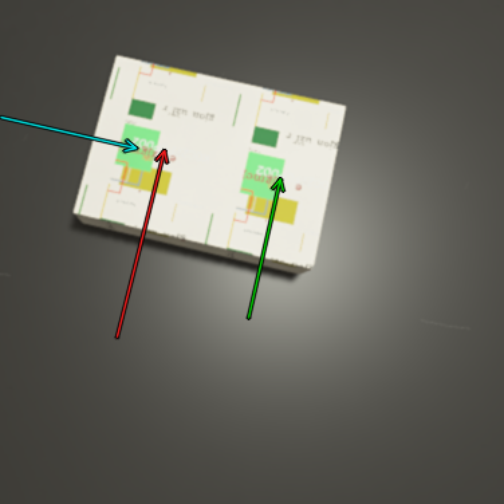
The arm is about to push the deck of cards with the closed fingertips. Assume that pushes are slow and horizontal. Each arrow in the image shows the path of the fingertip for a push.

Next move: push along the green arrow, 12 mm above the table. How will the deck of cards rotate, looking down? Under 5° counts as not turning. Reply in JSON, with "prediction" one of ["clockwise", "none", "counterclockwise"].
{"prediction": "counterclockwise"}
